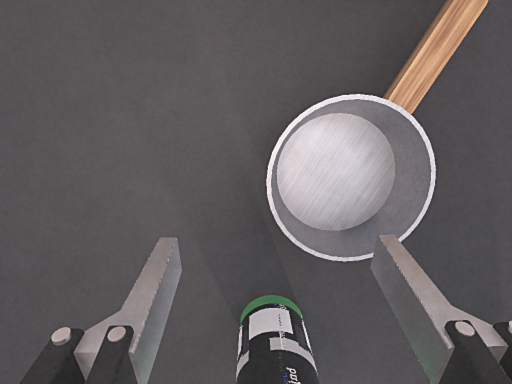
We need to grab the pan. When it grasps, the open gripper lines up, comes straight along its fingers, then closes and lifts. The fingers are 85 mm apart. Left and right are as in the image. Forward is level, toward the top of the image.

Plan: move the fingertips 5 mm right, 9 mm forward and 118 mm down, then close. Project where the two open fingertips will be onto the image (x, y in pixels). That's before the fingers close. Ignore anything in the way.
(219, 185) and (323, 183)

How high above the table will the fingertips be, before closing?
40 mm

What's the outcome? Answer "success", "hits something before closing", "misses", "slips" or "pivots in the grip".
pivots in the grip

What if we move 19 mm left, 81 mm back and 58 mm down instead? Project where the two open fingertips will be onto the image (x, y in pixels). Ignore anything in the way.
(178, 330) and (303, 329)

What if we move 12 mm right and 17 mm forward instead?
(206, 217) and (405, 215)

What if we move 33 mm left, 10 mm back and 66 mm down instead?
(153, 227) and (282, 225)

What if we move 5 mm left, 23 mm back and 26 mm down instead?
(184, 275) and (342, 273)
